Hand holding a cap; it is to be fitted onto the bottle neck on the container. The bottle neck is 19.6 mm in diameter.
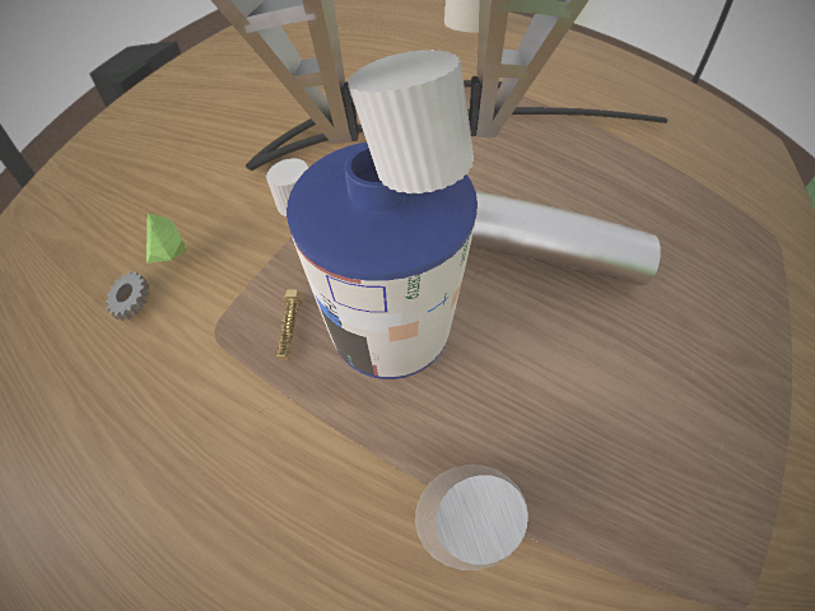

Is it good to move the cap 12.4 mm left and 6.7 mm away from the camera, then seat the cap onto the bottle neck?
Not yet. Swing the cap's upper end 12.4 degrees right and 5.4 degrees toward the camera, pivoting on its bottom. Then make that move, and guide it straight on.
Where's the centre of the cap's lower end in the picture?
[425, 163]
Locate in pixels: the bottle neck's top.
[379, 163]
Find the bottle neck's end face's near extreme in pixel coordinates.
[377, 186]
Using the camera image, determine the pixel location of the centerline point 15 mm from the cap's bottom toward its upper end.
[413, 113]
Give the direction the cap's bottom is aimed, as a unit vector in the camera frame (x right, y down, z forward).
[0.21, 0.55, 0.81]
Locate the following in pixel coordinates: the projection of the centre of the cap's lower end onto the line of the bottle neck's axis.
[378, 148]
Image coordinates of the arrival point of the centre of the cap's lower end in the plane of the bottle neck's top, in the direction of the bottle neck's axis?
[424, 178]
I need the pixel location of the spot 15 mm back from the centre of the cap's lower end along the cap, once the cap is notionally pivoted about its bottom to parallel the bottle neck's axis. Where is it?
[428, 114]
